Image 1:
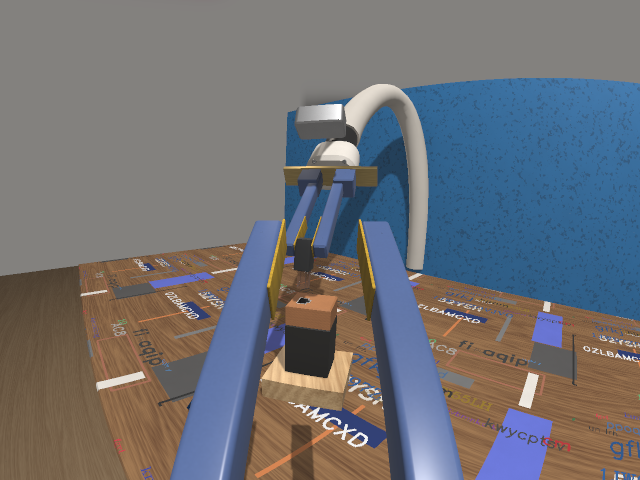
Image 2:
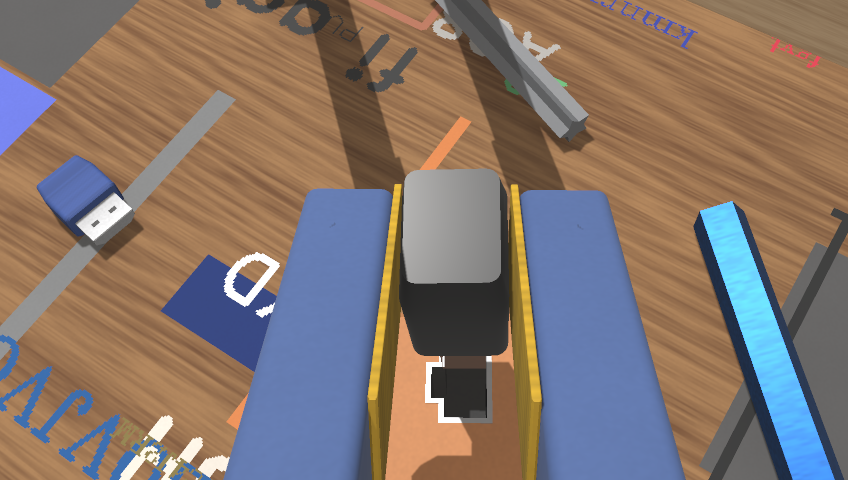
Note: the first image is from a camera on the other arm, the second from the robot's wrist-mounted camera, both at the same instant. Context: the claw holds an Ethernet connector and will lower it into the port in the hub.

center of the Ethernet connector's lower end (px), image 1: (302, 287)
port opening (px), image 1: (303, 300)
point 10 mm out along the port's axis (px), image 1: (303, 289)
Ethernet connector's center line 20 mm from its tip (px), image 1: (304, 263)
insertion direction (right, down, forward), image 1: [-0.03, 0.99, 0.17]
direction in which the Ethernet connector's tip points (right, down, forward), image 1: [-0.07, 0.99, 0.09]
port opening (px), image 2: (465, 382)
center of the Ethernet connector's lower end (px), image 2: (464, 332)
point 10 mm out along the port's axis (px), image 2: (464, 360)
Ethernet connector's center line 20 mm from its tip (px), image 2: (458, 286)
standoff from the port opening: 13 mm
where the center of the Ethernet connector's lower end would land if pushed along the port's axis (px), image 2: (465, 363)
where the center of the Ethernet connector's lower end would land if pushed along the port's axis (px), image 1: (302, 302)
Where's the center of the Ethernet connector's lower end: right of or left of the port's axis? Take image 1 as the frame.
left
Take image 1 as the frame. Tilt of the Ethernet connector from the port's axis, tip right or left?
left
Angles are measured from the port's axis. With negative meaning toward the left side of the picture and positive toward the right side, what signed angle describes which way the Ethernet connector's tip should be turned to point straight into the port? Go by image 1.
+2.7°
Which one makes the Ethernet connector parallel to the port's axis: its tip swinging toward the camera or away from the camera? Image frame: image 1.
away
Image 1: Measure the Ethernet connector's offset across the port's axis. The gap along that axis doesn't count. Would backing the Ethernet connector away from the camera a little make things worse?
No
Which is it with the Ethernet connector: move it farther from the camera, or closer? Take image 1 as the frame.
Move it farther from the camera, 3 mm.
